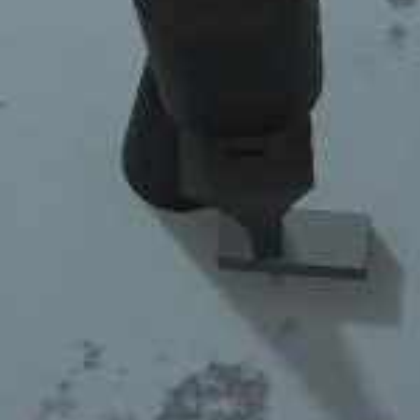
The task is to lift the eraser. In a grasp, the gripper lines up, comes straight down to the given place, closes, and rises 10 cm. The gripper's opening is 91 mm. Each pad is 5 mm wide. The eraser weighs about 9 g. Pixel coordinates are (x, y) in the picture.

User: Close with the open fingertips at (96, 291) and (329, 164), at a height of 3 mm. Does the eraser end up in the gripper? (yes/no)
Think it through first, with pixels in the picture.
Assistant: Way in: clear.
The fingers overlap it by 8 mm from their tips.
They only catch its edge, so the first finger pushes it aside.
Answer: no
